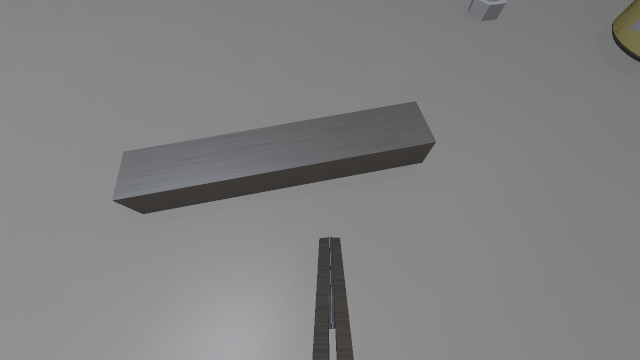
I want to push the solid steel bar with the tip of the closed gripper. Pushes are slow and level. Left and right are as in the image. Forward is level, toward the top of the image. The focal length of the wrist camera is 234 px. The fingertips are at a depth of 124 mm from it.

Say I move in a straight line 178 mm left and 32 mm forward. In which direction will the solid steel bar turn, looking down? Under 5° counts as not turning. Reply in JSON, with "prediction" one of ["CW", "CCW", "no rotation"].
{"prediction": "no rotation"}

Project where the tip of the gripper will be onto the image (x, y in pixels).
(40, 198)
